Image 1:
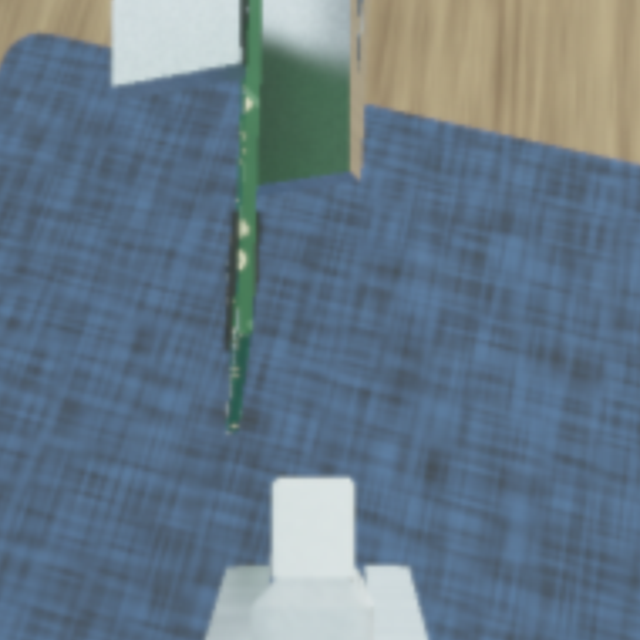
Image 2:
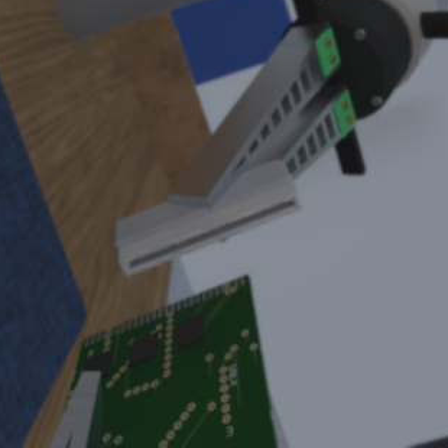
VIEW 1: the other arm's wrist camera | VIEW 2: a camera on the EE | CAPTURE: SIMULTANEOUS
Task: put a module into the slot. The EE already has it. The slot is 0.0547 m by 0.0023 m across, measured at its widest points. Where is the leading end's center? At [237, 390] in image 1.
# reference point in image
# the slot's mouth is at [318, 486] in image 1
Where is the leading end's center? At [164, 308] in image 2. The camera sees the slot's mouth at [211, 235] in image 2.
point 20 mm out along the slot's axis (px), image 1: [319, 286]
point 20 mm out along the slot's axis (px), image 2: [221, 275]
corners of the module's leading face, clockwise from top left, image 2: [85, 337], [245, 274], [248, 278], [87, 341]
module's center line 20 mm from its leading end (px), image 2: [161, 364]
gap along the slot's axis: 11 mm
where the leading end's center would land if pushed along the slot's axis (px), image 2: [162, 284]
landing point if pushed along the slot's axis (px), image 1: [234, 490]
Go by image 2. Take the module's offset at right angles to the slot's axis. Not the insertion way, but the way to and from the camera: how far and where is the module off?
14 mm too far from the camera
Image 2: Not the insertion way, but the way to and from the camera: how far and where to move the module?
14 mm closer to the camera
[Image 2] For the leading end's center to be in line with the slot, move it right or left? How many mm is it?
17 mm right
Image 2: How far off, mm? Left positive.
17 mm
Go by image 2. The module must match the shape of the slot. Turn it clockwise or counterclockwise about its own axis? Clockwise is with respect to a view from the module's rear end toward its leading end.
clockwise
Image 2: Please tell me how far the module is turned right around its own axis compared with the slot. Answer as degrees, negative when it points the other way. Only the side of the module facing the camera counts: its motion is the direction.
-6
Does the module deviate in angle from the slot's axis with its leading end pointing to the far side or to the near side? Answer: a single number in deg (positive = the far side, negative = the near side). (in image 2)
-2
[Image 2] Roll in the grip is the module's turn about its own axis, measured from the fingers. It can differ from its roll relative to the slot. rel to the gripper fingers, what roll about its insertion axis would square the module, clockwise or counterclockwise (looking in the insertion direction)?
clockwise
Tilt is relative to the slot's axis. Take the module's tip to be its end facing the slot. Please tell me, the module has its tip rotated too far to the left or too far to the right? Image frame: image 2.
Too far to the right.
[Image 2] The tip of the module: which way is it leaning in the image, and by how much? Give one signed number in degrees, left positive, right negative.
-6°
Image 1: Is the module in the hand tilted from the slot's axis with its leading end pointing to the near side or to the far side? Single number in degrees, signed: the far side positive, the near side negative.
-7
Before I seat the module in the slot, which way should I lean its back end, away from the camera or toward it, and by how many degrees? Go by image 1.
Toward the camera, by 7 degrees.
